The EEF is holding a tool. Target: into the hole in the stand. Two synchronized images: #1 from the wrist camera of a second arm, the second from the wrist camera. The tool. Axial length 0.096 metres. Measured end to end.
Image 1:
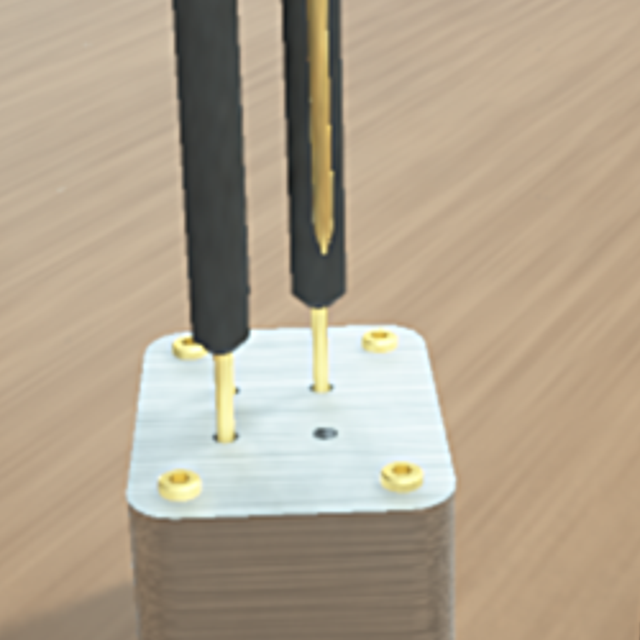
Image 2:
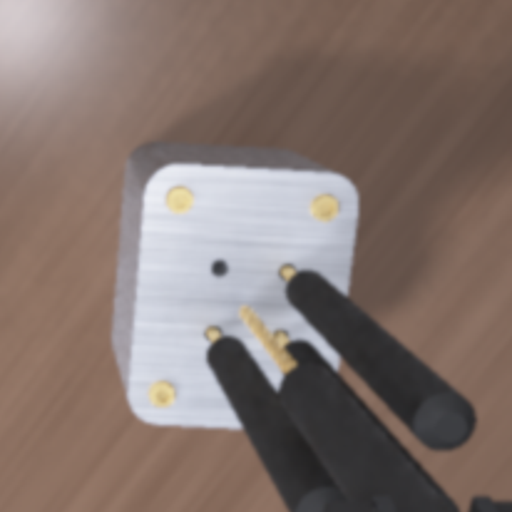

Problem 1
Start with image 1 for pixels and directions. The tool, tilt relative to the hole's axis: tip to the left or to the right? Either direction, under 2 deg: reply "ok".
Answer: ok

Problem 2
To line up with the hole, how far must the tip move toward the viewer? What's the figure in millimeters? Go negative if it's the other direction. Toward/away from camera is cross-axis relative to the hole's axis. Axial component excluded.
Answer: 1.0

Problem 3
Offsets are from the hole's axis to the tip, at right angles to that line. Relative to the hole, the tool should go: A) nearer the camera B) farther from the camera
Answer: A

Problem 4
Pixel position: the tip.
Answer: x=324, y=253

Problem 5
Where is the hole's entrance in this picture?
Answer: x=325, y=433

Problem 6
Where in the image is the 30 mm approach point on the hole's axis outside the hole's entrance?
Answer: x=318, y=178

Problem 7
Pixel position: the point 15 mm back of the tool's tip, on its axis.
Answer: x=320, y=119

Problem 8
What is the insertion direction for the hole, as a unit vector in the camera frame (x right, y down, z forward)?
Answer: [0.03, 0.93, 0.36]

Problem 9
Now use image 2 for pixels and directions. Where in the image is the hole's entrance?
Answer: x=219, y=268

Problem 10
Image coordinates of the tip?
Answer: x=241, y=307

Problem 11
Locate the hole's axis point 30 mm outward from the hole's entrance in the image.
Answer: x=258, y=316

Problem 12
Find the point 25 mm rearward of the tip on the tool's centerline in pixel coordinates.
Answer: x=282, y=358

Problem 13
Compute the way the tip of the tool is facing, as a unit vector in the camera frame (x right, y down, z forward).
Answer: [0.00, -0.23, 0.97]

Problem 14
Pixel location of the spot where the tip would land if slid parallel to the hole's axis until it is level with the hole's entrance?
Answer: x=216, y=274

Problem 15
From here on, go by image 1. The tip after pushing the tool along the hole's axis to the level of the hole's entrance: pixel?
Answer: x=328, y=428

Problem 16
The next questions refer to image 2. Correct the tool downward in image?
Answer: No
